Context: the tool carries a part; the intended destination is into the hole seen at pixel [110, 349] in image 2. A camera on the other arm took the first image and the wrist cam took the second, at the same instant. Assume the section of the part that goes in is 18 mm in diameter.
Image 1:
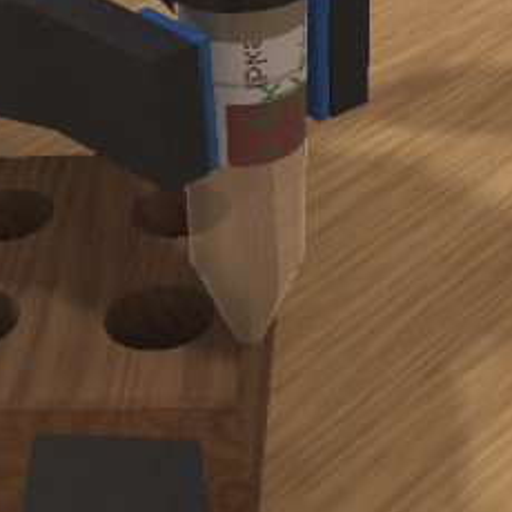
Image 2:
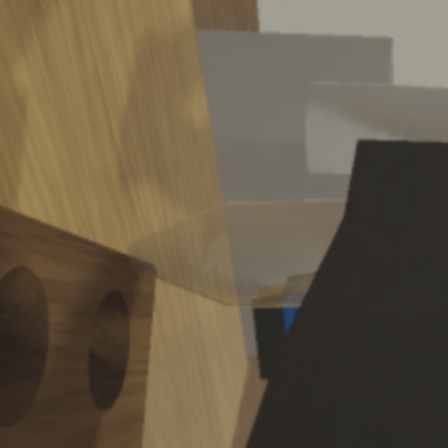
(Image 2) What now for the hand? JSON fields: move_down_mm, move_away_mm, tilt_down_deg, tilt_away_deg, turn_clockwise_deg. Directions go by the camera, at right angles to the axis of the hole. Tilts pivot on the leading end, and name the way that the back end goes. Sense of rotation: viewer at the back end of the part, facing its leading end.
{"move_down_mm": 15.5, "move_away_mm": -6.9, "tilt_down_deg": 2, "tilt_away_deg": -1, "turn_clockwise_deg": 0}

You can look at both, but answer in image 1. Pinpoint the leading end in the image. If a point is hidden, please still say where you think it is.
(249, 335)

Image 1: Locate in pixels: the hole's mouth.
(159, 316)

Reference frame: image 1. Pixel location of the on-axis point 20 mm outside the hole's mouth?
(146, 216)

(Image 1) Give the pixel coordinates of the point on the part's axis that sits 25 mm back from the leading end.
(246, 205)

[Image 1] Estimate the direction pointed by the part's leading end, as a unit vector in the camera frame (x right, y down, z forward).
[0.06, 0.73, 0.68]

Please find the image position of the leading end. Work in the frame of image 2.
(132, 254)

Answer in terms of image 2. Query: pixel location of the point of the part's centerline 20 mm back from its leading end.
(252, 253)

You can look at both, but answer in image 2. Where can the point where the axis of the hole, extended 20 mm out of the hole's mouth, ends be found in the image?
(237, 352)

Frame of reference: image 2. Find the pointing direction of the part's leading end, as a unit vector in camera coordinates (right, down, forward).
[-1.00, 0.01, -0.06]

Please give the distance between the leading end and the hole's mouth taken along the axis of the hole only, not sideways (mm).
0.2

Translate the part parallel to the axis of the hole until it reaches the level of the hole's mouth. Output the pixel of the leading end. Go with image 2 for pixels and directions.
(131, 254)

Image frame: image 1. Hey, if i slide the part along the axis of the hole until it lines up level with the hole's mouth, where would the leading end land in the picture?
(249, 336)

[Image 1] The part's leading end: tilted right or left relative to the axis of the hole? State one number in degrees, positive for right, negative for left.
-2

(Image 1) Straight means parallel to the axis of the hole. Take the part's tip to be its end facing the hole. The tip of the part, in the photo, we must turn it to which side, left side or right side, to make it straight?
right
